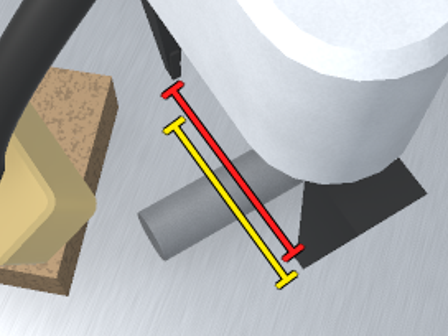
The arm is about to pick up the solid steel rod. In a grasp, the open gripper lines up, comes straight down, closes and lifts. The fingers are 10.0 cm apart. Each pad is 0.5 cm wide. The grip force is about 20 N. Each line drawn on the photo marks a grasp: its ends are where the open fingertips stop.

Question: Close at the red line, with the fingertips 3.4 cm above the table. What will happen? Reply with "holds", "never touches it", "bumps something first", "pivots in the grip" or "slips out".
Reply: never touches it
